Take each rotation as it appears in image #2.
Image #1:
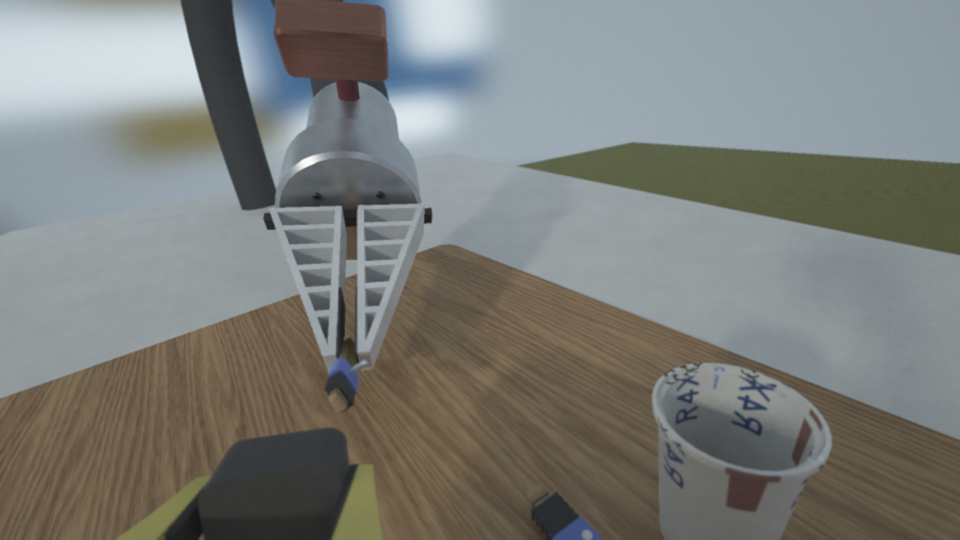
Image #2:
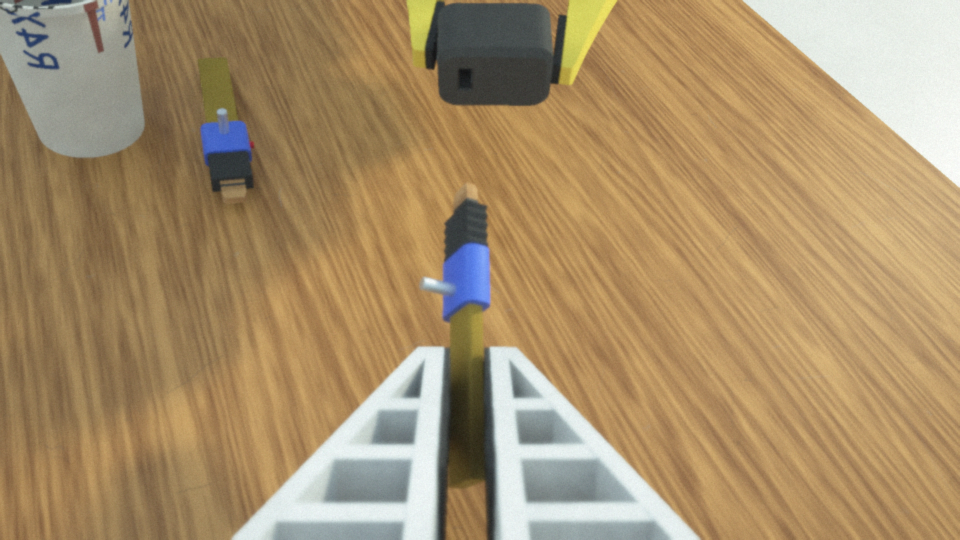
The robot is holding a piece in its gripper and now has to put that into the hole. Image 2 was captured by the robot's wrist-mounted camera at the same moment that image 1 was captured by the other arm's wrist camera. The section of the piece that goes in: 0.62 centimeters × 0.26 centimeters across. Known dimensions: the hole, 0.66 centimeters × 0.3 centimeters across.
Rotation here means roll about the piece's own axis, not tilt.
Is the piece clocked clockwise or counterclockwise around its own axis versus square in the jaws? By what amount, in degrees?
28 degrees clockwise

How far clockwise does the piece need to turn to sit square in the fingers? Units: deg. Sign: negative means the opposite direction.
-28

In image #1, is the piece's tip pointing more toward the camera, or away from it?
toward
